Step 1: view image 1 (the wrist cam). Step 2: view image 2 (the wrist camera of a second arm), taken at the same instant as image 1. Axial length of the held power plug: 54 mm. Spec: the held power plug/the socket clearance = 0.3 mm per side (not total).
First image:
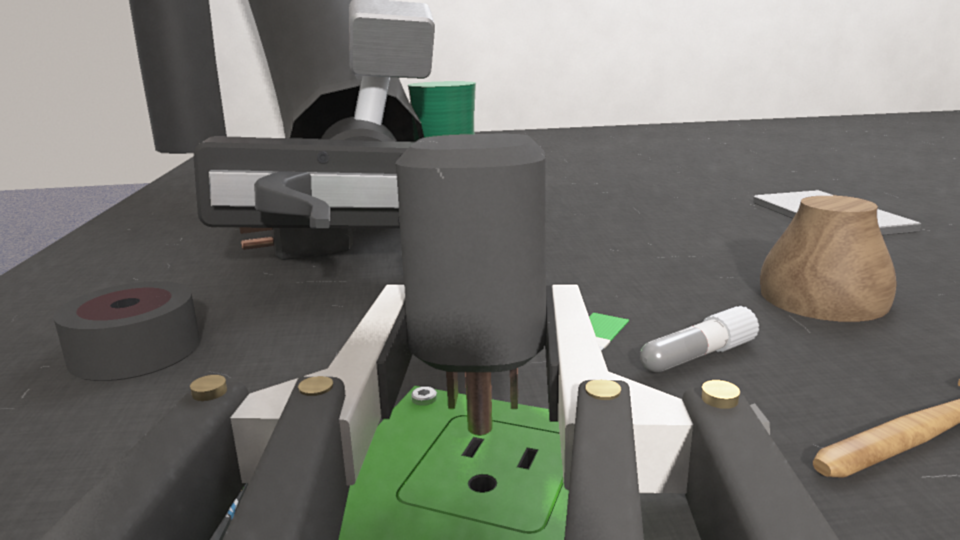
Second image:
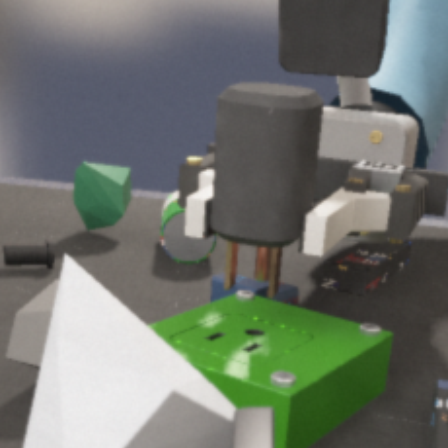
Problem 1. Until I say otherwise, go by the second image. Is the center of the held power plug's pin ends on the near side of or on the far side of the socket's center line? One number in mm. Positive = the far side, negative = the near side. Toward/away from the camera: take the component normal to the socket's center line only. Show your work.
The second image: tip at [256, 285], socket at [243, 337]
The first image: tip at [482, 415], socket at [492, 466]
Let g be the gap along the axis, d the offset away from the second image's camera, and s the offset to the right in the second image
s ≈ 2.4 mm
In the second image it looks 15.1 mm out along the axis: 0.94 g + 0.34 d = 15.1
In the first image it looks 9.8 mm out along the axis: 0.8 g - 0.58 d - 0.11 s = 9.8
Solving: g = 14.9 mm, d = 3.2 mm
Final answer: +3.2

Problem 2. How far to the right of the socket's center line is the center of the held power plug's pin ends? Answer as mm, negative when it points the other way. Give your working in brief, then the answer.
Tip at [256, 285], socket at [243, 337]
Gap along the axis ≈ 14.9 mm
Pushed straight in, it lands at [252, 334]
Its miss has a component of 8.4 px right
Scale that way ≈ 3.43 px/mm
Offset = 8.4 / 3.43 = 2.4 mm
Final answer: +2.4

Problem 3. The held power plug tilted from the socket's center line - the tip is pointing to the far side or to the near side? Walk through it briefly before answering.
If it were straight, the held power plug would be seen about 74° from end-on
It's seen about 71° from end-on
Its back end leans 74 - 71 = 3° to the near side, so its tip points to the far side
Final answer: Far side

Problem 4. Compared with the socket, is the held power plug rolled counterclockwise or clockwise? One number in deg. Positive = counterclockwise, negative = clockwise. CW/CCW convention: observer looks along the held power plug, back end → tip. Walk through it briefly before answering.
Across its tip, its midline runs from [232, 281] to [280, 289]
Matched to the socket, that would run from [236, 279] to [277, 291]
So it's rolled about 17° counterclockwise
Final answer: +17
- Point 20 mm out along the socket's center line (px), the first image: [490, 383]
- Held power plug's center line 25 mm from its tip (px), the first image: [477, 296]
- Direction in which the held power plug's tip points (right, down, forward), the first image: [0.03, 0.96, 0.29]
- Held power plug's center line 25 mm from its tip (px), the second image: [263, 199]
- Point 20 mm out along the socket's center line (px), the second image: [249, 270]
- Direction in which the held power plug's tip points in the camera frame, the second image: [-0.08, 0.91, 0.41]
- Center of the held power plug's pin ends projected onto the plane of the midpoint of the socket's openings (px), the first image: [483, 477]

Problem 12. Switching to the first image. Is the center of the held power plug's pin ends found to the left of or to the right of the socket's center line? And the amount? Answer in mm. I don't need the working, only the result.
1.8 mm left

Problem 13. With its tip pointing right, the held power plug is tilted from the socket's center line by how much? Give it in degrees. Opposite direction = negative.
0
